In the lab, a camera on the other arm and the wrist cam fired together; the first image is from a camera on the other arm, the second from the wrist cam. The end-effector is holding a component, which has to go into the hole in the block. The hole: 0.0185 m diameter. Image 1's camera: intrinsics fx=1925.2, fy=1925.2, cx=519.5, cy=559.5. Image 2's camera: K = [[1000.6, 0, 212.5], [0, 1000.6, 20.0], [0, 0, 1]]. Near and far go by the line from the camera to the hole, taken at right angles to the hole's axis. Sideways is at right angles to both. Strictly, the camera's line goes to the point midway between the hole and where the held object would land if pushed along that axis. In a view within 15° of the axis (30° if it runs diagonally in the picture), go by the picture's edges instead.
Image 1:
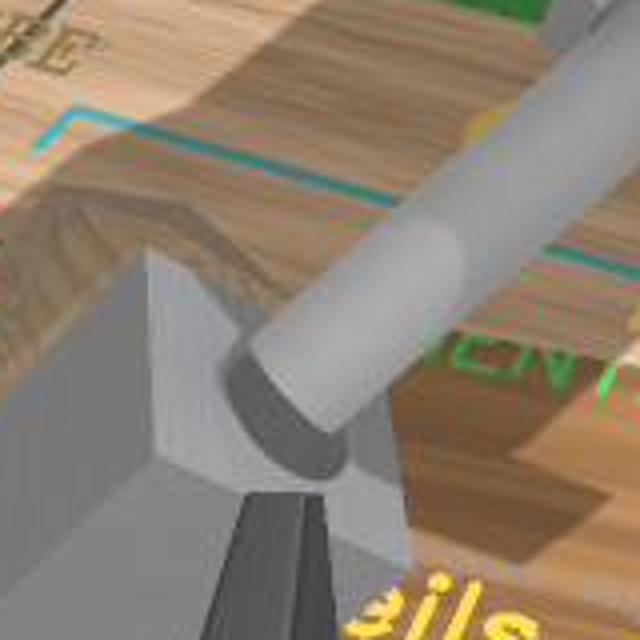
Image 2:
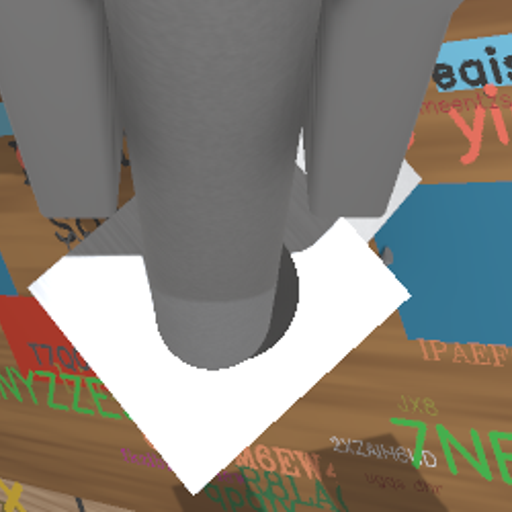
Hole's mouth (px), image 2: (229, 288)
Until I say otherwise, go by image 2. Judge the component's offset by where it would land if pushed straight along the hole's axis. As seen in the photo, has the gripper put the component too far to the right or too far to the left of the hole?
It has put it too far to the left.
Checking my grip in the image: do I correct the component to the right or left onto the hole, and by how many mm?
Right, 2.3 mm
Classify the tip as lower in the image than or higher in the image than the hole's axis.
Lower
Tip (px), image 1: (291, 386)
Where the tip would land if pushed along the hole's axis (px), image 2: (212, 307)
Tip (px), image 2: (212, 310)
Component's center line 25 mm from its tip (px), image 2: (212, 238)
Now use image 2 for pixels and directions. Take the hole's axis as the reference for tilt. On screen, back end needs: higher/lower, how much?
Lower, 22°
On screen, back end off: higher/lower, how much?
Higher, 22°
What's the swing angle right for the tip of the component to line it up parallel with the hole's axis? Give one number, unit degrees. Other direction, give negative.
-1
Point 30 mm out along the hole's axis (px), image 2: (240, 309)
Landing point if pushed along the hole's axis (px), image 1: (267, 408)
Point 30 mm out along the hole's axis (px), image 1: (455, 265)
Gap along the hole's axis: 4.6 mm
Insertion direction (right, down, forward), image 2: [-0.02, 0.19, 0.98]
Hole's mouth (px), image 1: (288, 417)
